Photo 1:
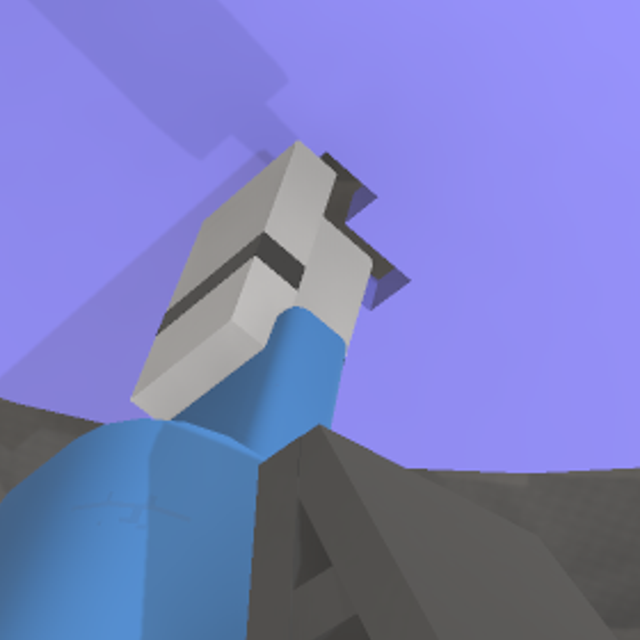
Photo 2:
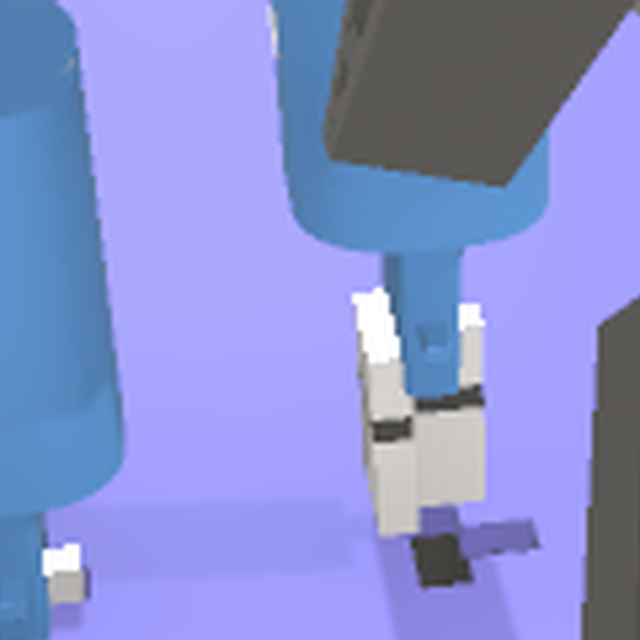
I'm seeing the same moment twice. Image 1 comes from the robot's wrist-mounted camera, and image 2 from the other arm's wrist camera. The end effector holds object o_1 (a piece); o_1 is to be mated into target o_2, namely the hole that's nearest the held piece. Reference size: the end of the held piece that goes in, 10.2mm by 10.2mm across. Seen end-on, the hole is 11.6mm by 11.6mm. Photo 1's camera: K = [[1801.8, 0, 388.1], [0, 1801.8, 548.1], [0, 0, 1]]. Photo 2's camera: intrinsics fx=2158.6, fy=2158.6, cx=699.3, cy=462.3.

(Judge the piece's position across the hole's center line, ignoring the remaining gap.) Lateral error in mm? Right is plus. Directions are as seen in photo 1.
-2.3 mm

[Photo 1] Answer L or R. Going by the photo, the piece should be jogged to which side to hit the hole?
R

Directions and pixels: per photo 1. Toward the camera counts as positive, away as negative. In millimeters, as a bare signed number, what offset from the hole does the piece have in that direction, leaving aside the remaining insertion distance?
4.1
